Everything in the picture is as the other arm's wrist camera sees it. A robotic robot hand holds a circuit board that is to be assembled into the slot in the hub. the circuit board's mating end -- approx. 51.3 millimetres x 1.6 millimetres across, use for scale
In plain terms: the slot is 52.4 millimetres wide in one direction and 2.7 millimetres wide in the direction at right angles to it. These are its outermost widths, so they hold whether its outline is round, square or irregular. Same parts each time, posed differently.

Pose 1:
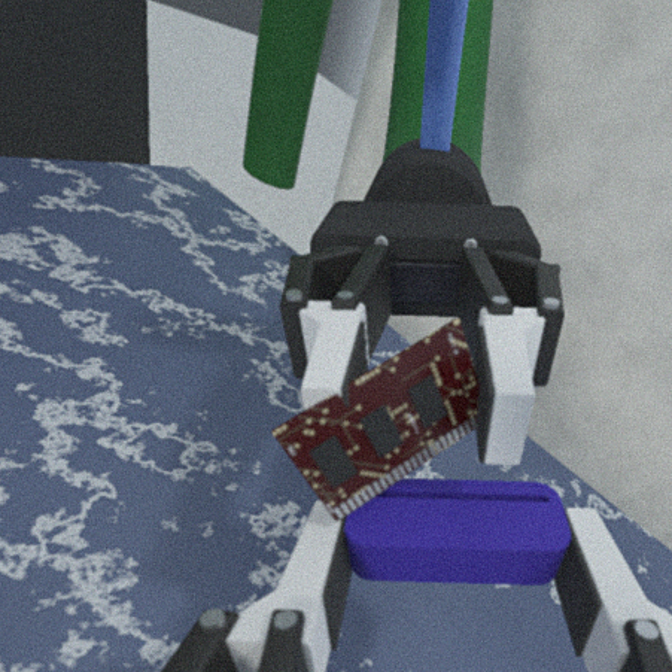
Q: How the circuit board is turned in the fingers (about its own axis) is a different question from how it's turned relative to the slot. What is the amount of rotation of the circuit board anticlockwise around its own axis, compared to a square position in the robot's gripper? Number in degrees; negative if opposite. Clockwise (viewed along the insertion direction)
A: 31

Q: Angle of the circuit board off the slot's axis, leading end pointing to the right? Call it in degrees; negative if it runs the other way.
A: 22

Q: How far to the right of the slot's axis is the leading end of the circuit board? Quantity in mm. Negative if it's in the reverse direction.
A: -13.0

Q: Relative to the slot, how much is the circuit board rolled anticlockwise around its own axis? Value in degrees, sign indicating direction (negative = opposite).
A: 31

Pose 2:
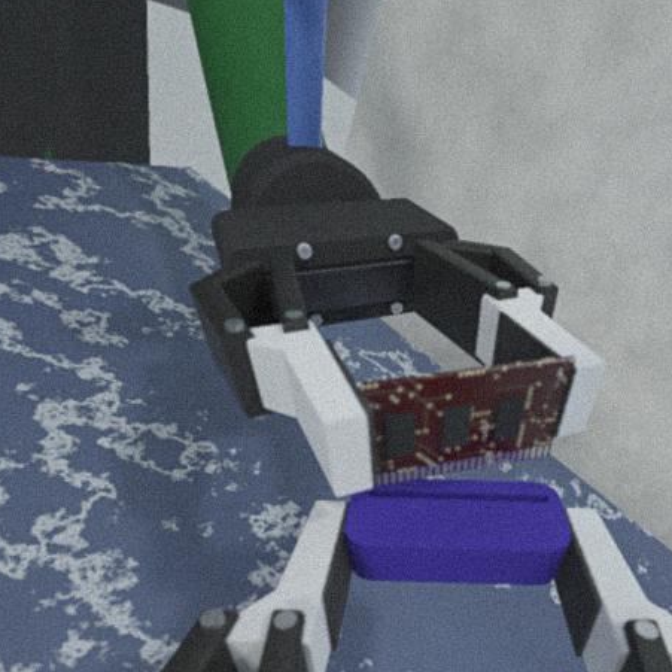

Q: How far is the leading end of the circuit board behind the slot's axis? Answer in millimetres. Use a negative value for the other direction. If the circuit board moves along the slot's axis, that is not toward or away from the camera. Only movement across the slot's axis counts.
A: 0.1

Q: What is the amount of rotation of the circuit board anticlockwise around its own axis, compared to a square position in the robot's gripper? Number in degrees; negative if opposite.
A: -7

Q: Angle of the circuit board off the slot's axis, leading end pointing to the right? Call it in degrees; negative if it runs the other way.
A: 0

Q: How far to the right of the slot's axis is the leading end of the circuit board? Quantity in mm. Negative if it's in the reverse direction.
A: 0.1

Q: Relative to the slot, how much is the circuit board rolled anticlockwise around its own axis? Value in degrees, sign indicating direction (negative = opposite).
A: 17

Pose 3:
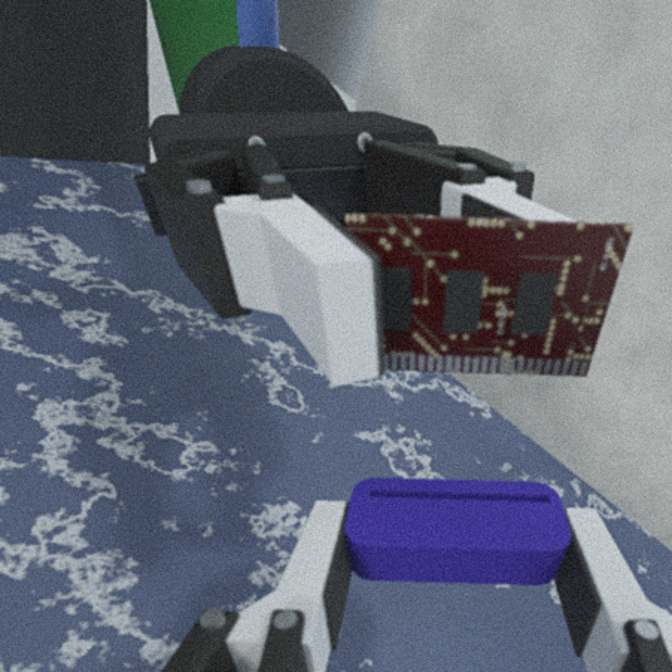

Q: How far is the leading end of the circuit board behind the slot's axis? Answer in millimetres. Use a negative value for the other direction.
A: 0.0

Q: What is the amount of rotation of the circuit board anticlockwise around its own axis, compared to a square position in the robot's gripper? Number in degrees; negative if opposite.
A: -27

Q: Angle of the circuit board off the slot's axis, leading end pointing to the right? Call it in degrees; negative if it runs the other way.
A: 0

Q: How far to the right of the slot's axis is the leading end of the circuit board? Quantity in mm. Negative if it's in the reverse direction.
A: -0.1

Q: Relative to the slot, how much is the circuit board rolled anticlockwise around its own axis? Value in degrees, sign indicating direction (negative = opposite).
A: 0

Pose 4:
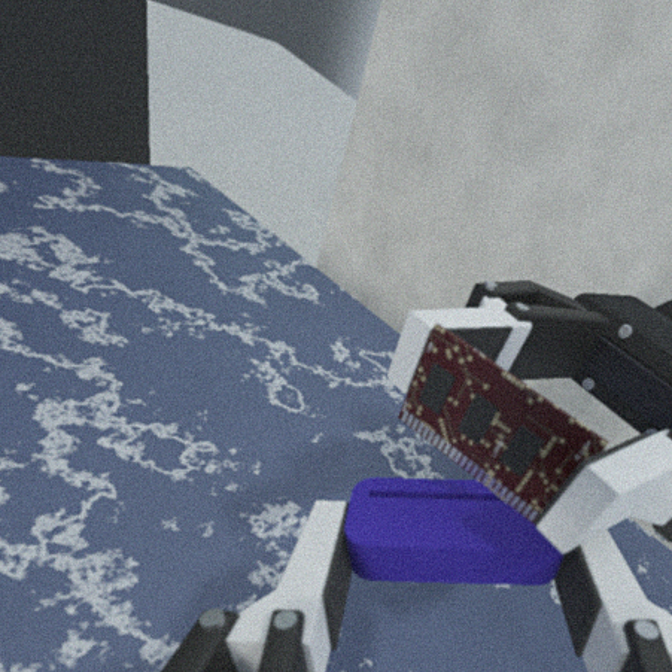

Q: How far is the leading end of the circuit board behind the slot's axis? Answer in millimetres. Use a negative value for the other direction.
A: 2.9

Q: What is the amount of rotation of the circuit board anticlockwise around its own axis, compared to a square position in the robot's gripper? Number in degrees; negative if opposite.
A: 12

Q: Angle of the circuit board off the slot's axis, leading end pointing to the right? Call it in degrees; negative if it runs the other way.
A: -19

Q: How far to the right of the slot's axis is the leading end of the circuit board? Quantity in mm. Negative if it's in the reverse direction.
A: 1.1

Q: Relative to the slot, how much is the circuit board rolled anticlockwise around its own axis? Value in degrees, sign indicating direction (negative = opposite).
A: -36

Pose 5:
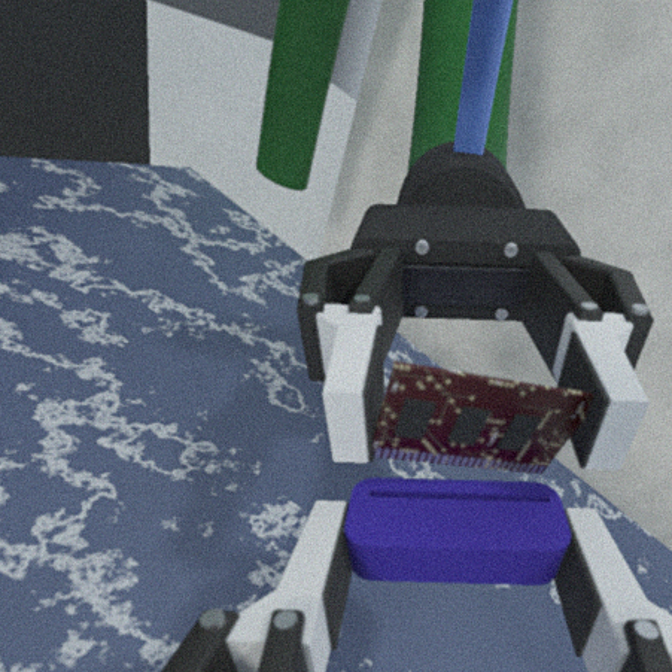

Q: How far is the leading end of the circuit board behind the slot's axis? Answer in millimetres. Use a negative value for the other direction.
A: 2.9

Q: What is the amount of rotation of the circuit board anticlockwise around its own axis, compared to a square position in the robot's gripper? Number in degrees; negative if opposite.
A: 8

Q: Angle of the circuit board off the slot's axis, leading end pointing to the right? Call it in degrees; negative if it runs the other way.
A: -16

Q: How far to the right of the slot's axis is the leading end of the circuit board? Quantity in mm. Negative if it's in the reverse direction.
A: -0.8

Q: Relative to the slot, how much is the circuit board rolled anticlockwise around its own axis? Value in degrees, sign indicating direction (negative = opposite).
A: 9

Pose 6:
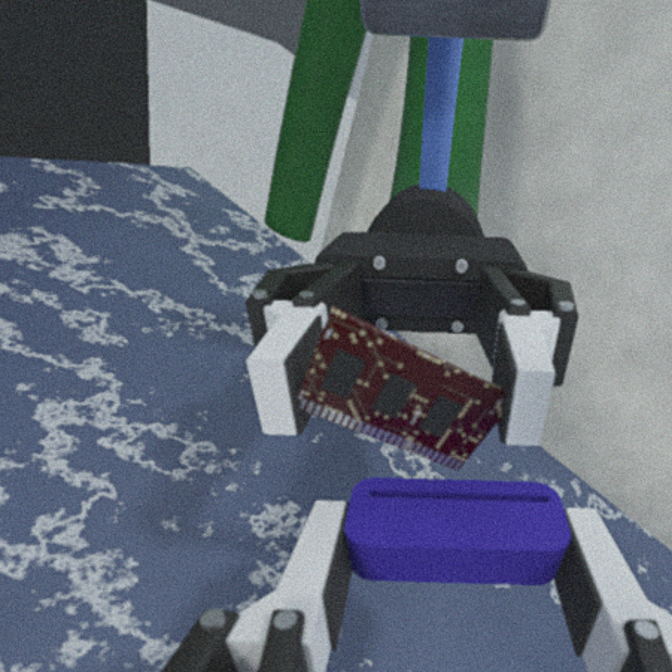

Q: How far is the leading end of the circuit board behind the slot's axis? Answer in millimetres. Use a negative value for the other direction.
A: 10.5

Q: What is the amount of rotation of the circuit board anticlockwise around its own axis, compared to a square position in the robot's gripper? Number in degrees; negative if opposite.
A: 4

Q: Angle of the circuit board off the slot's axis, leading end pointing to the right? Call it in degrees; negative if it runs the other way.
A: -27

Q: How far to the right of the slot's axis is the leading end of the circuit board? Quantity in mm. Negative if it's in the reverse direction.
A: -22.8

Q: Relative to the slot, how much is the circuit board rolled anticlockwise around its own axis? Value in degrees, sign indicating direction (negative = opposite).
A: 3
